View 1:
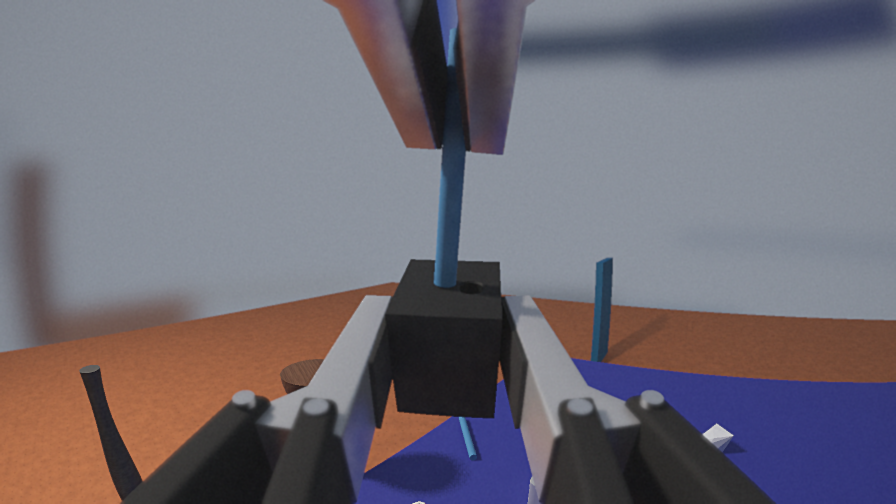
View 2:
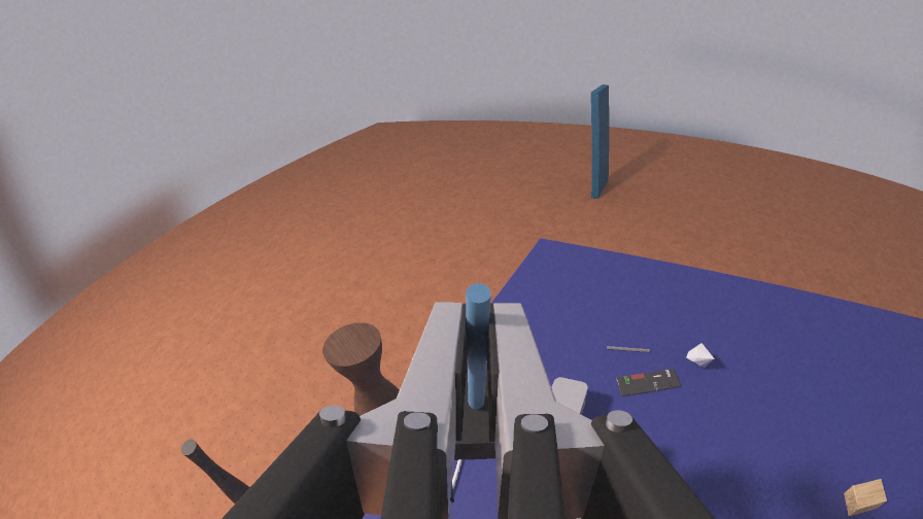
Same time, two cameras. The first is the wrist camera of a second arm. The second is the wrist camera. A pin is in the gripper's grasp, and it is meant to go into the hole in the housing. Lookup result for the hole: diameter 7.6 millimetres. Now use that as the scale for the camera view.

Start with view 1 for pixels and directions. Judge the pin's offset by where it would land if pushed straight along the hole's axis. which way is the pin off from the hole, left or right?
left
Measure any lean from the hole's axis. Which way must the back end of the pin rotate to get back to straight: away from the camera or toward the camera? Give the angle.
Toward the camera, 4°
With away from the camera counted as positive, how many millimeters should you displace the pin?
-2 mm
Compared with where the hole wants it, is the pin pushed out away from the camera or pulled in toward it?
Pushed out
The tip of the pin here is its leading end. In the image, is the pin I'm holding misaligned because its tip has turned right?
No
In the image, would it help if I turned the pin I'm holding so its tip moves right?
Yes
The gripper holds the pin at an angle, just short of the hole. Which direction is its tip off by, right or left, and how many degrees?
Left, 4 degrees
